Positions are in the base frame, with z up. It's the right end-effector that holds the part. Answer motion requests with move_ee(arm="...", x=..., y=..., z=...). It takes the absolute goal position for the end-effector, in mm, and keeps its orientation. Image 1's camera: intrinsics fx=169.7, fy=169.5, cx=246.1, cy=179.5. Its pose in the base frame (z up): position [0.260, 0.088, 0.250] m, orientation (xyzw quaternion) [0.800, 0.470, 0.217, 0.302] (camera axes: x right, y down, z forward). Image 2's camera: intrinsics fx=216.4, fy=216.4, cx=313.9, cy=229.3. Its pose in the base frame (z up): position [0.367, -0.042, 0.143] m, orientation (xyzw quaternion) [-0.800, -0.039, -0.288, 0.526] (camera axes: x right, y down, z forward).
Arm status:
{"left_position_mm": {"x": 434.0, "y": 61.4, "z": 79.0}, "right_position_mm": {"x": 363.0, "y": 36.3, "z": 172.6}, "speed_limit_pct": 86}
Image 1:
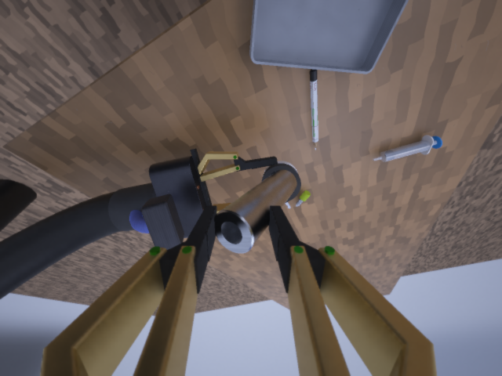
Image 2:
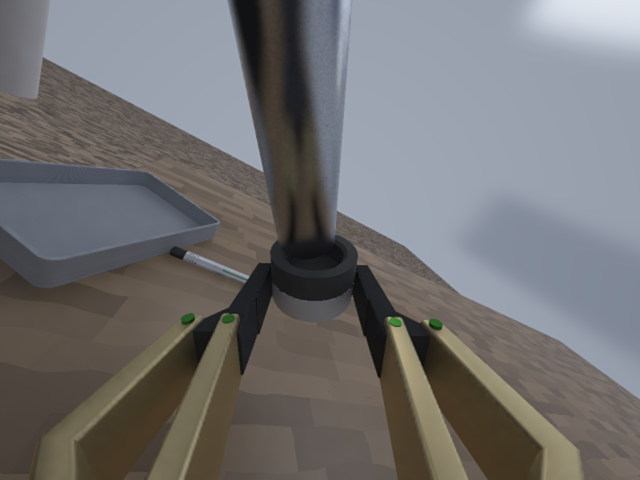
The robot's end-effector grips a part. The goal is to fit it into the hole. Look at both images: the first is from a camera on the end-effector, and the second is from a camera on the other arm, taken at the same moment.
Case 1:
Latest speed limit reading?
86%
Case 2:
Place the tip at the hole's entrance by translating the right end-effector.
move_ee(arm="right", x=369.6, y=31.5, z=168.4)
